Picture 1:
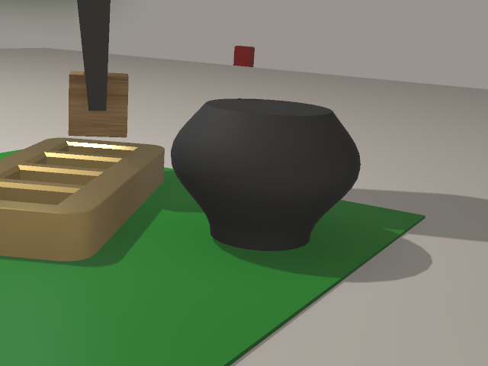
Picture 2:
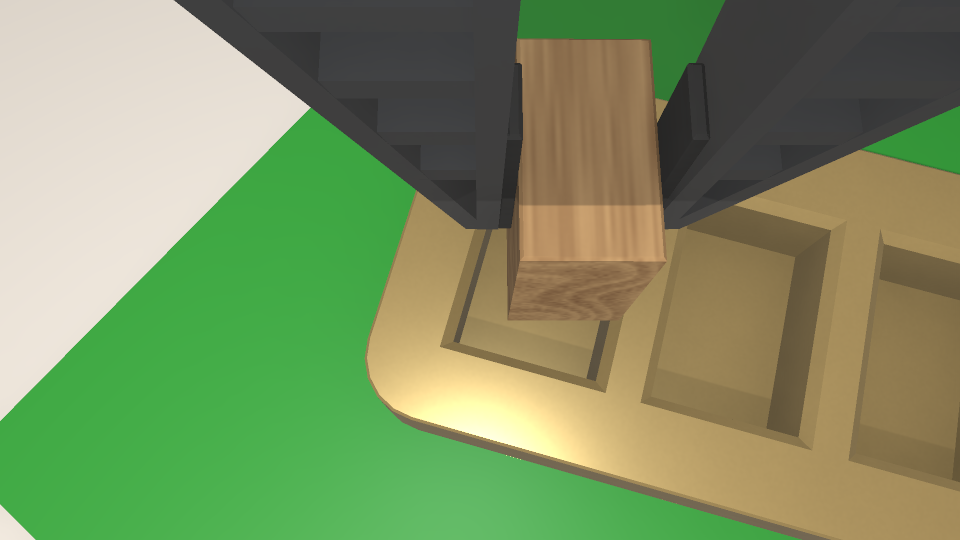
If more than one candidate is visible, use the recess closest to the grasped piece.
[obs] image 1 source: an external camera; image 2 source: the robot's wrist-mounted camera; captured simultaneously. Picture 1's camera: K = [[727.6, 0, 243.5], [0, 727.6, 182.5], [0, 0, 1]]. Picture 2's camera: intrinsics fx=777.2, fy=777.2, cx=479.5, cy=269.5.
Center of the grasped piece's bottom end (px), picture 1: (98, 134)
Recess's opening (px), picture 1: (94, 148)
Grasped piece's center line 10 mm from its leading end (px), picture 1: (98, 115)
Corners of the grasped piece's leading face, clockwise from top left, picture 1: (70, 130), (125, 132), (126, 137), (69, 135)
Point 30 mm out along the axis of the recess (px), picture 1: (95, 93)
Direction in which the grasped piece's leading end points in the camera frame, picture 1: [-0.06, 0.97, 0.22]
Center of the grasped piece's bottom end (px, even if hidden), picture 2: (560, 230)
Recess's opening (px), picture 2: (552, 255)
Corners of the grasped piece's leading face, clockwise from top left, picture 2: (508, 148), (606, 149), (615, 318), (510, 318)
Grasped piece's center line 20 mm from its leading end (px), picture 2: (575, 182)
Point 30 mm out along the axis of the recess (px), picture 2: (574, 189)
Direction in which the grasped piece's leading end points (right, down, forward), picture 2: [-0.01, 0.29, 0.96]
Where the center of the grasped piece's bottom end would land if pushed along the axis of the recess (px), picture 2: (554, 246)
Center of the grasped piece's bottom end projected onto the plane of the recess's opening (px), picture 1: (97, 148)
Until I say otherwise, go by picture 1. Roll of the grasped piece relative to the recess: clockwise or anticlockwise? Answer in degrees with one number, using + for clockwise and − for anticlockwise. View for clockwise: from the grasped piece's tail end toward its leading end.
-16
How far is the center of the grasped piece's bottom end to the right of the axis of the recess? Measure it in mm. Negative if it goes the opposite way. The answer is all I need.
2
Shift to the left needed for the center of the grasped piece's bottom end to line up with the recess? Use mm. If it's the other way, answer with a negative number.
2
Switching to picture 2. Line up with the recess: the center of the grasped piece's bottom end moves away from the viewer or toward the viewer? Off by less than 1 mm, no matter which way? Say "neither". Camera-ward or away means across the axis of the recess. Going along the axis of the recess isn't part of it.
Toward
